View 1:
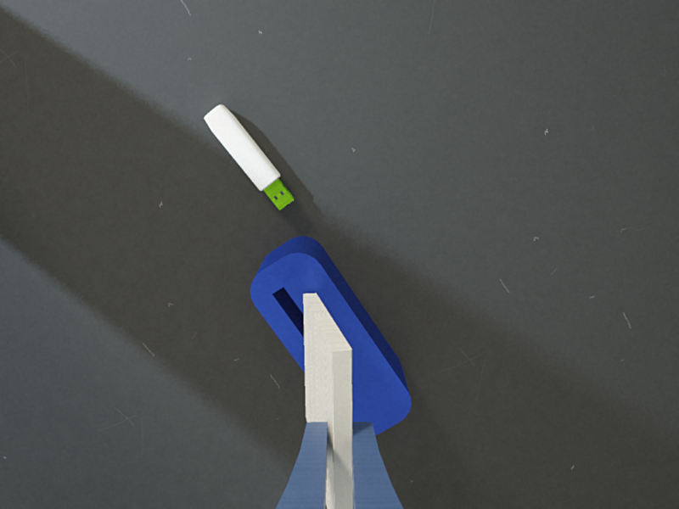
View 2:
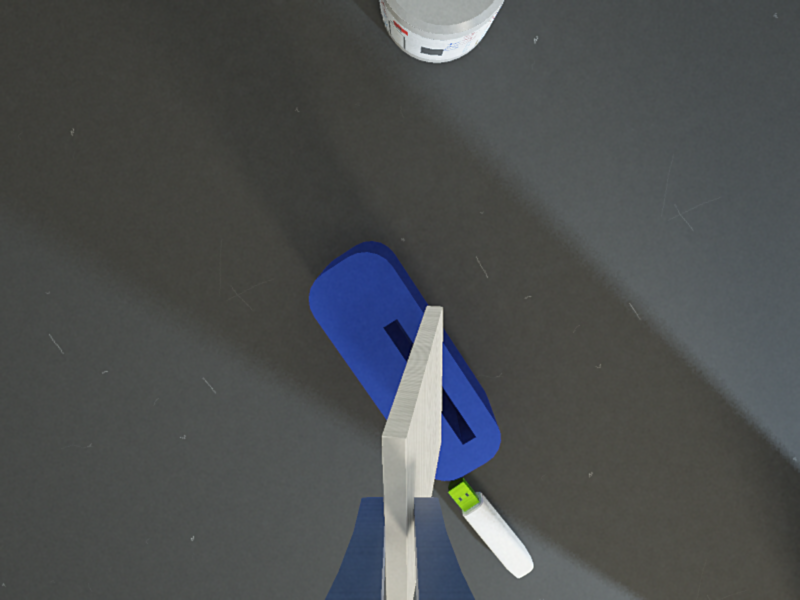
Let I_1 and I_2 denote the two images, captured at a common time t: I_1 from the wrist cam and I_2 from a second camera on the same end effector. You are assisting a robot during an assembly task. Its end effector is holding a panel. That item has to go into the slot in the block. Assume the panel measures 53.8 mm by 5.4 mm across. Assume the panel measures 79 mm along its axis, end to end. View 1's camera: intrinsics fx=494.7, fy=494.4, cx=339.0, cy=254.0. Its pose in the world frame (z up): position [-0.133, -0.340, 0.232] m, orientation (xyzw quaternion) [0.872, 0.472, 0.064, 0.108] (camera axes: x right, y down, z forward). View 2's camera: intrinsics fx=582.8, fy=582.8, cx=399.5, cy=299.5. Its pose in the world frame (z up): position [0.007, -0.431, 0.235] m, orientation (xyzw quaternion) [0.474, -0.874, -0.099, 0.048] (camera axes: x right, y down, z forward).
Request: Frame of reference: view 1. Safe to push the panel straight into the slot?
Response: No. Tilt the panel's tail end 8° left and 9° away from the camera, pivoting on its leading end. Twist it 33° counterclockwise, as seen from its tail end. Move the panel 4.7 mm toward the camera. Then slide it straight in.
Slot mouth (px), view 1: x=313, y=340
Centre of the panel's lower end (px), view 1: x=310, y=355
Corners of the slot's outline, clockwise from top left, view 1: x=272, y=294, x=283, y=286, x=353, y=383, x=341, y=390
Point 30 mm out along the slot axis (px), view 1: x=310, y=373
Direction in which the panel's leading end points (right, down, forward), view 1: [-0.17, -0.11, 0.98]
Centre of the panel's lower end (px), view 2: x=434, y=376
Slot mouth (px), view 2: x=430, y=383
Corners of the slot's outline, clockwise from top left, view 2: x=383, y=327, x=397, y=318, x=476, y=437, x=462, y=445
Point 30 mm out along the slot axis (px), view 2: x=434, y=417
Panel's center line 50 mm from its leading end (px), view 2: x=414, y=461
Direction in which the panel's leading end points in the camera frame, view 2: [0.17, -0.35, 0.92]
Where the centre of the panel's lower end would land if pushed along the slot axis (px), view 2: x=433, y=371
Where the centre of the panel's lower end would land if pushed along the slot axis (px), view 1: x=311, y=349
